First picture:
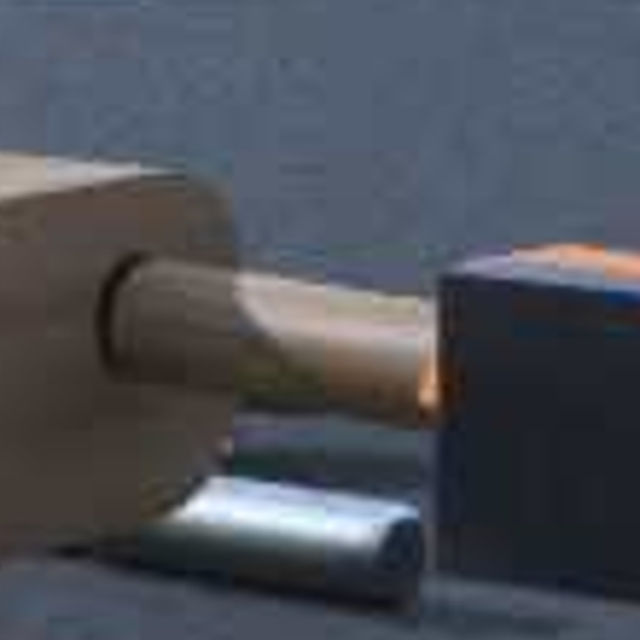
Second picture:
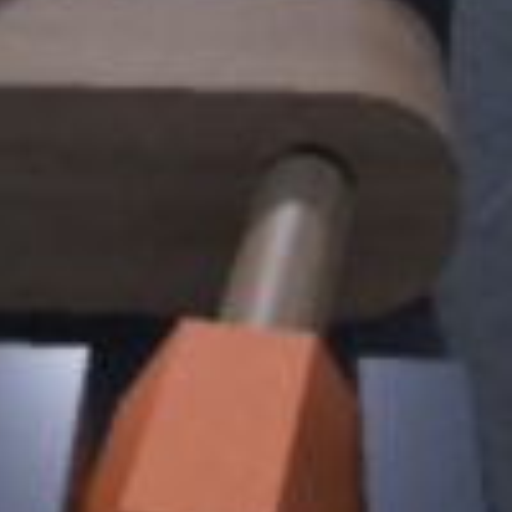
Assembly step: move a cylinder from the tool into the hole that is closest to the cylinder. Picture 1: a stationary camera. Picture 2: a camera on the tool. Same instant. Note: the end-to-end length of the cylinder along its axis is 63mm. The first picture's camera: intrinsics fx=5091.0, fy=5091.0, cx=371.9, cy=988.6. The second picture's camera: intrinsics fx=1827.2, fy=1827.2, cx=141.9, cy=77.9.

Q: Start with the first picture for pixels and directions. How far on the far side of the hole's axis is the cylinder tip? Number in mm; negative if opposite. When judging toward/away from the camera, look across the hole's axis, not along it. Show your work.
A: The first picture: tip at (139, 318), hole at (132, 317)
The second picture: tip at (307, 188), hole at (307, 185)
Let g be the gap along the axis, d the offset away from the first picture's camera, and s the offset downward in the first picture
s ≈ 0.1 mm
In the first picture it looks 0.6 mm out along the axis: 0.82 g + 0.57 d = 0.6
In the second picture it looks 0.0 mm across the axis (right is positive): 0.97 d - 0.24 s = 0.0
Solving: g = 0.7 mm, d = 0.0 mm
=> 0.0

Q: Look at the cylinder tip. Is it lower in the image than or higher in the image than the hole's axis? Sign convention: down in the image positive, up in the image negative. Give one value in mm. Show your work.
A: Tip at (139, 318), hole at (132, 317)
Gap along the axis ≈ 0.6 mm
Pushed straight in, it lands at (133, 317)
Its miss has a component of 0.7 px down in the image
Scale that way ≈ 12.87 px/mm
Offset = 0.7 / 12.87 = 0.1 mm
=> +0.1

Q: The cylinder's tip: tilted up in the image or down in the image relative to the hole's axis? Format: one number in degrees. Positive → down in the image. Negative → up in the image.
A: -2

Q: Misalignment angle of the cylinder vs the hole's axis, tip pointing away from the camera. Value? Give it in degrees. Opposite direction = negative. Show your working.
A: Tip at (139, 318)
20 mm back along its center line: (330, 351)
If it were straight, that would be at (354, 344)
The difference has a component of 19.9 px closer to the camera
At about 7.07 px/mm, that's 19.9 / 7.07 = 2.8 mm
Its back end leans asin(2.8 / 20) = 8° that way, so its tip points farther from the camera
=> +8
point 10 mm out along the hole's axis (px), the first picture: (238, 329)
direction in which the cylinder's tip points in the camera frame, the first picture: [-0.75, -0.21, 0.63]
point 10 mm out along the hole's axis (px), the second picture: (308, 237)
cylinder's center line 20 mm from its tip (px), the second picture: (278, 297)
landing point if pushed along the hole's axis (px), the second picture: (307, 185)
